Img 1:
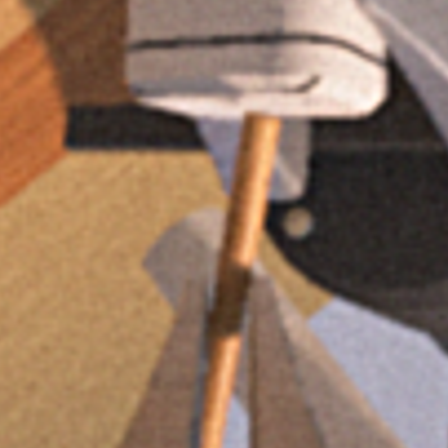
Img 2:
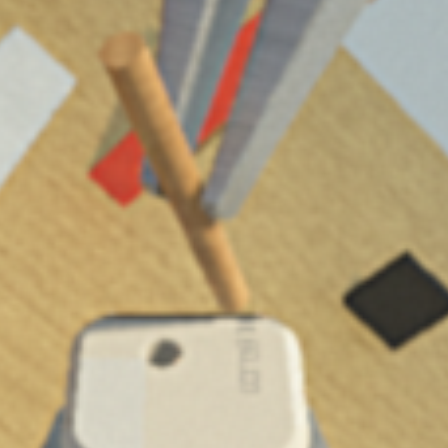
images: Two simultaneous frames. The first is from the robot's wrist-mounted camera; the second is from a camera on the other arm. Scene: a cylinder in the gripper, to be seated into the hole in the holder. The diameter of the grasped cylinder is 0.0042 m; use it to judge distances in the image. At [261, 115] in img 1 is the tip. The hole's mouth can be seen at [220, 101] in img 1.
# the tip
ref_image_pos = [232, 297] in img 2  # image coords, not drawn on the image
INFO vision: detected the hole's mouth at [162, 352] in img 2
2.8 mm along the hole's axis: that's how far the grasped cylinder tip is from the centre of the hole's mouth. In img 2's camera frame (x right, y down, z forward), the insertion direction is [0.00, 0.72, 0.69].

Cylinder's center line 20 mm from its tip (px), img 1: [232, 279]
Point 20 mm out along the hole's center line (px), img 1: [214, 265]
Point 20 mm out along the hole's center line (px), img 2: [159, 234]
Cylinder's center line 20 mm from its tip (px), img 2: [193, 210]
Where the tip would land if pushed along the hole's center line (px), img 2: [231, 312]
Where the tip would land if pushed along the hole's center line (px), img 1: [262, 91]

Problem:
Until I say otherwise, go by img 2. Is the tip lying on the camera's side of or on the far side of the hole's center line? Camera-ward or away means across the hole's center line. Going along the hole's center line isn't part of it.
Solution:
Far side

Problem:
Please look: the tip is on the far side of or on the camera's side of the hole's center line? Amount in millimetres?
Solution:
7 mm to the far side

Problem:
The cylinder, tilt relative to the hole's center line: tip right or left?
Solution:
Right

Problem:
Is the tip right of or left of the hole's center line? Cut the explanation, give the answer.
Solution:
Right

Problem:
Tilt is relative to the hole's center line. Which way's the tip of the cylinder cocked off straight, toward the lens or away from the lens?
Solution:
Away

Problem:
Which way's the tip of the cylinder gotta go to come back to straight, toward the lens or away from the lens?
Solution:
Toward

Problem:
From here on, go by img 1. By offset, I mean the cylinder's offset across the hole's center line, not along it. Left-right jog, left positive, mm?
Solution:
5 mm

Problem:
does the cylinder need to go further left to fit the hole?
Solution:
yes
